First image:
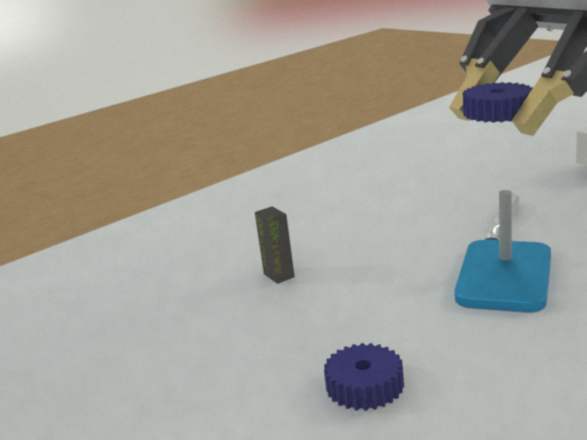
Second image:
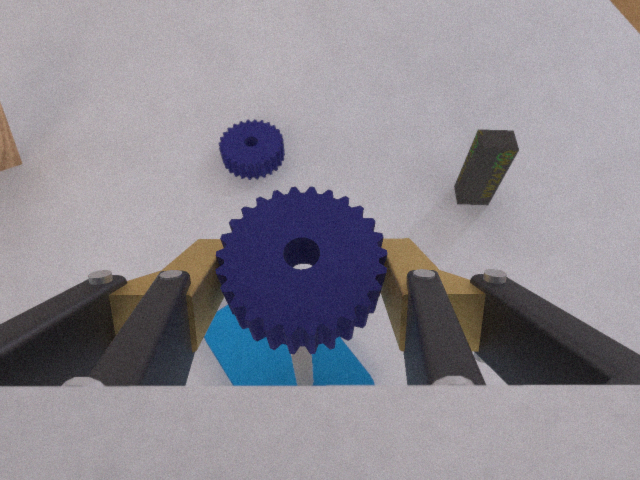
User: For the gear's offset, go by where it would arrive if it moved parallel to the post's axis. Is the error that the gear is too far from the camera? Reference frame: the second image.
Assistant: Yes
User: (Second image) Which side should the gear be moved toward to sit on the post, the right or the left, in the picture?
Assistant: left
